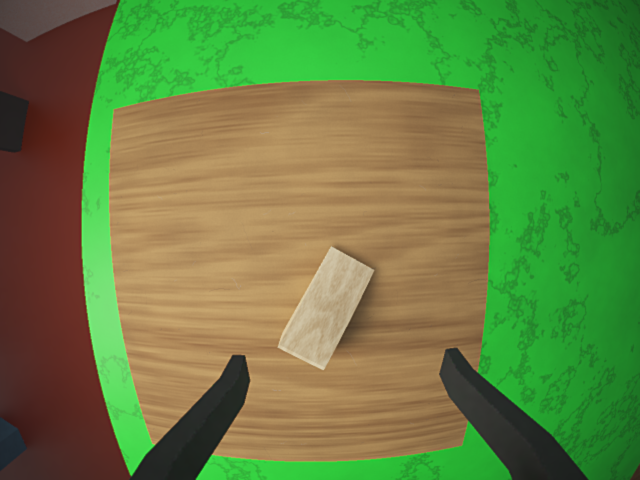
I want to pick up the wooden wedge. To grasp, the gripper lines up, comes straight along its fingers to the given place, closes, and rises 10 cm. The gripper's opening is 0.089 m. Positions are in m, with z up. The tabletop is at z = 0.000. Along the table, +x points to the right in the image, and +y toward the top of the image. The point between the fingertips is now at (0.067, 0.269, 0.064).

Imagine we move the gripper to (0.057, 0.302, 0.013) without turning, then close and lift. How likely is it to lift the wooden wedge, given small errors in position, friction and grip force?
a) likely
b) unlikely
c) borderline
b

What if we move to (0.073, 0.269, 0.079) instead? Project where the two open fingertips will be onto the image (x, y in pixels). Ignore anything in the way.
(253, 385) and (465, 375)

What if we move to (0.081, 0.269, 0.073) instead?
(275, 380) and (476, 367)

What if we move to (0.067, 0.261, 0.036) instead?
(260, 358) and (422, 353)

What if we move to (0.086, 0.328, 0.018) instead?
(296, 233) and (450, 231)
